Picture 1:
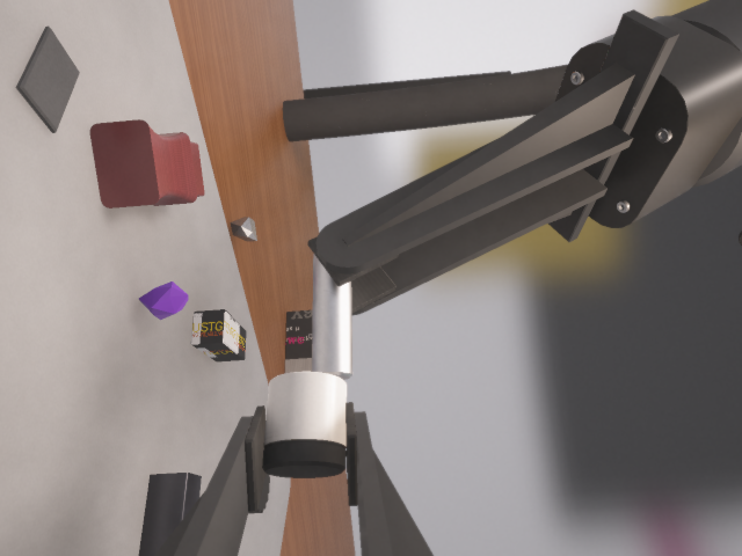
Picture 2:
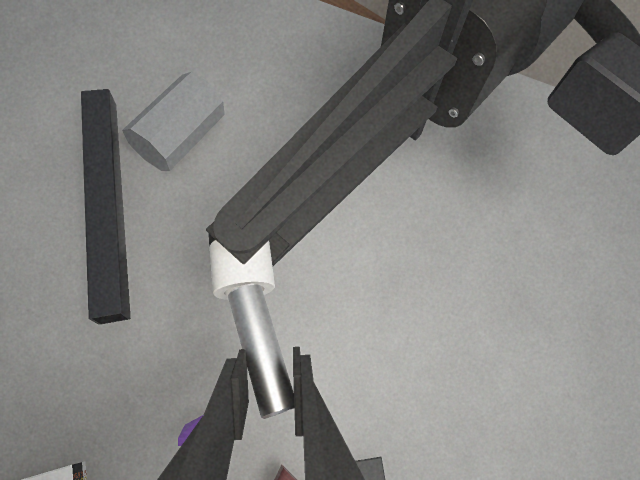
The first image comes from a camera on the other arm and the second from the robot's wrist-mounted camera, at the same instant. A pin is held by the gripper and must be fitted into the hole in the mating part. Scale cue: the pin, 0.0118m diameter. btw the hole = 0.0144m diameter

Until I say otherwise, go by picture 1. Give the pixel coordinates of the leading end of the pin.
[332, 377]
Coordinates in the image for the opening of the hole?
[308, 383]
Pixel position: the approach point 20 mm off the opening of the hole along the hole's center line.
[310, 320]
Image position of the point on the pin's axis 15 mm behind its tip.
[332, 327]
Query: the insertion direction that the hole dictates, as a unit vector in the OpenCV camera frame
[0.02, 0.87, -0.50]
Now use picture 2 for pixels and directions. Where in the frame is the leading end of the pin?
[244, 289]
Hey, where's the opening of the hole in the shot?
[244, 291]
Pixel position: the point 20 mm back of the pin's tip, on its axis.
[260, 345]
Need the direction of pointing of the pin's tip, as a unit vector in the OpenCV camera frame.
[-0.33, -0.88, 0.34]
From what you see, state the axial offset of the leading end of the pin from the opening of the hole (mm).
1
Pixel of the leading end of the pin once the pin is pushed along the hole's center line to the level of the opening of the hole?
[243, 285]
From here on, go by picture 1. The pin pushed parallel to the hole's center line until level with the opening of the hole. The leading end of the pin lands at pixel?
[332, 382]
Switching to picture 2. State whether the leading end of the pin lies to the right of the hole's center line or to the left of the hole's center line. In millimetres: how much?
0 mm
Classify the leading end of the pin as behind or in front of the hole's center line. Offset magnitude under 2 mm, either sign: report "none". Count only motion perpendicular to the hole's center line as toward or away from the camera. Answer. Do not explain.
in front
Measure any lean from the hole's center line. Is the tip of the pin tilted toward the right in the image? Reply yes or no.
no
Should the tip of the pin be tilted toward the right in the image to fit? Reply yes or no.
yes
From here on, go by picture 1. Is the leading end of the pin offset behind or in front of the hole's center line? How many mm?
1 mm in front
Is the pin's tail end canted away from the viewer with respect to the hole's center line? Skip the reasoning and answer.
no
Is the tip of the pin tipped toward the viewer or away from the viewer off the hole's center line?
away
